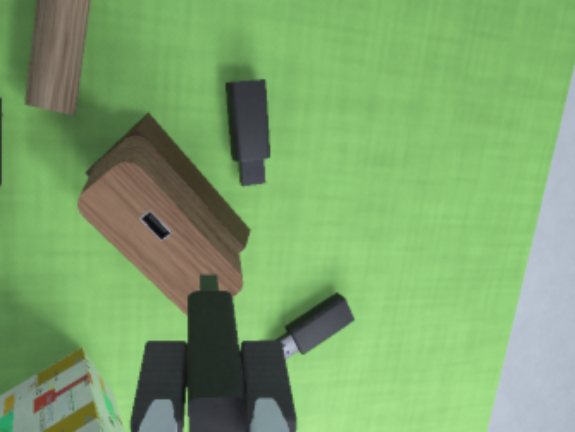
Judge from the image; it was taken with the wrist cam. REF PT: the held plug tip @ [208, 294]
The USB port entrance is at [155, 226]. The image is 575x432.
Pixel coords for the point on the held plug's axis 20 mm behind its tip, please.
[211, 341]
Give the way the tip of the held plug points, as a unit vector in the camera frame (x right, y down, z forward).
[-0.08, -0.51, 0.86]
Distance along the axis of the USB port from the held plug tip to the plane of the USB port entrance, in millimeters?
85.1 mm
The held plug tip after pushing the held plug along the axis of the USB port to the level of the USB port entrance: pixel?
[205, 174]
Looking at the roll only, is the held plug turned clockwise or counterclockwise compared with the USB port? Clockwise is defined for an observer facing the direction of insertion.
Clockwise
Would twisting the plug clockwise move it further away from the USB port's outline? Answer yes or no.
Yes
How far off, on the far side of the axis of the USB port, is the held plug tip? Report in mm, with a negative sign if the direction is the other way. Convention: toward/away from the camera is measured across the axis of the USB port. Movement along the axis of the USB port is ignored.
-23.7
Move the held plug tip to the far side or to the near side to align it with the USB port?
Far side
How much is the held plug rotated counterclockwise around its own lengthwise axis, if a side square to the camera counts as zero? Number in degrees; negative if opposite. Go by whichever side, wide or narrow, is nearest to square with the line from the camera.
-3
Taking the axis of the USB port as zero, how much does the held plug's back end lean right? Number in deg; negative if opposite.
+1
